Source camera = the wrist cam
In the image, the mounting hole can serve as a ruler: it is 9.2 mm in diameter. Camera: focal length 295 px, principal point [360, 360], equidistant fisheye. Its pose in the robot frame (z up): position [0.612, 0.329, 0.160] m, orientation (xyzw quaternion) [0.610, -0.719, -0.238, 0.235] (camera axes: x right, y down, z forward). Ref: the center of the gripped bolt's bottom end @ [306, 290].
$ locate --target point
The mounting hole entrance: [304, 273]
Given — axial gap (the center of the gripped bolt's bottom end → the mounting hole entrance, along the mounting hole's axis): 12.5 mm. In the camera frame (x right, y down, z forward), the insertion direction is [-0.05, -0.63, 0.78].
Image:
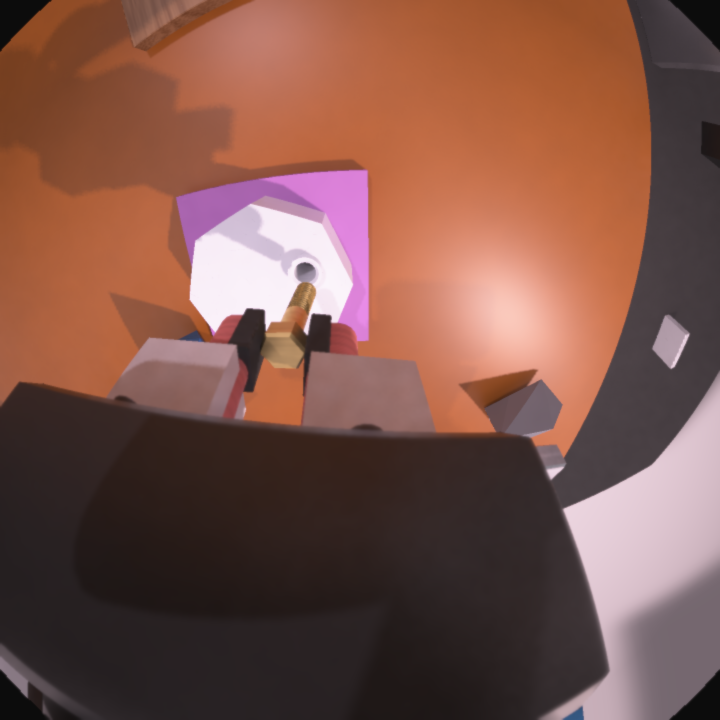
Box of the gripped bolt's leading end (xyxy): [296, 281, 316, 299]
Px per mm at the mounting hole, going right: 2.5
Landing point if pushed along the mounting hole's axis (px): [309, 277]
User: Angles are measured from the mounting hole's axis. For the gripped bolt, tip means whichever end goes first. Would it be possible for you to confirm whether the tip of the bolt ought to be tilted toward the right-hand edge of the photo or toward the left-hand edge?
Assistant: It ought to be tilted toward the left-hand edge.
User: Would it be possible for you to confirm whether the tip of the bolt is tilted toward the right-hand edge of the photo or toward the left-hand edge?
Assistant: It is tilted toward the right-hand edge.
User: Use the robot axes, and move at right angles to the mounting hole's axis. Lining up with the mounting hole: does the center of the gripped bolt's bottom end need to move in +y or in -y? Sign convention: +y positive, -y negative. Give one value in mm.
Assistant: 1.6
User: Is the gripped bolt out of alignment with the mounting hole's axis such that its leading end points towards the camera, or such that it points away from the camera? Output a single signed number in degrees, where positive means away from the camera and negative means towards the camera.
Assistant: -3
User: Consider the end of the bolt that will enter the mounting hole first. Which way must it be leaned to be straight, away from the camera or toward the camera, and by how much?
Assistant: Away from the camera, 3°
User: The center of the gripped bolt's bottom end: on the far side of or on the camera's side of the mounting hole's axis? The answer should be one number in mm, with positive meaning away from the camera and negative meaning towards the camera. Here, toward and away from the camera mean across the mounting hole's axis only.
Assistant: 1.1
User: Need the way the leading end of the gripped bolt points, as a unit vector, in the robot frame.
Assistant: [0.02, -0.09, -1.00]
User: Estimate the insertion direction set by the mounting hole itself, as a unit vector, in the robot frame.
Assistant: [0.00, 0.00, -1.00]
